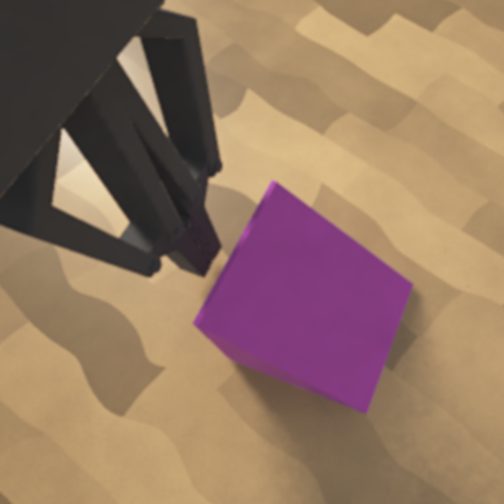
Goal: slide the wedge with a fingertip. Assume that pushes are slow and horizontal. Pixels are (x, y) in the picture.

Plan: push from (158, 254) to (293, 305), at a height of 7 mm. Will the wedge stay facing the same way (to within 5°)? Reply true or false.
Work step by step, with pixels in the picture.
In the picture, it goes mostly right.
The center of mass is at (301, 300). Projected to the push's height, it's at (303, 309).
The push's line passes through the center of mass.
Pushing right, through the center of mass, slides it with almost no turn.
Answer: true
